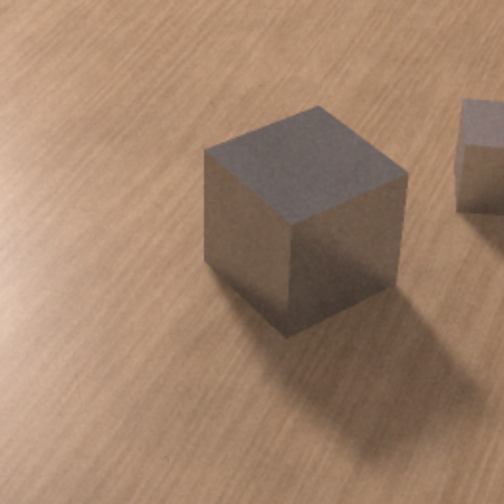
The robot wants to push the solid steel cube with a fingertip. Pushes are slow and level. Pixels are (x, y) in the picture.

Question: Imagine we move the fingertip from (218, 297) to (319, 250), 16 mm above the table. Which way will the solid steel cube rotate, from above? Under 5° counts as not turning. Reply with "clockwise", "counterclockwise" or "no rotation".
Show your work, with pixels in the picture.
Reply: In the picture, it goes mostly right.
The center of mass is at (302, 218). Projected to the push's height, it's at (301, 237).
The push's line passes below the center of mass.
Pushing right, below the center of mass, turns it counterclockwise.
Answer: counterclockwise
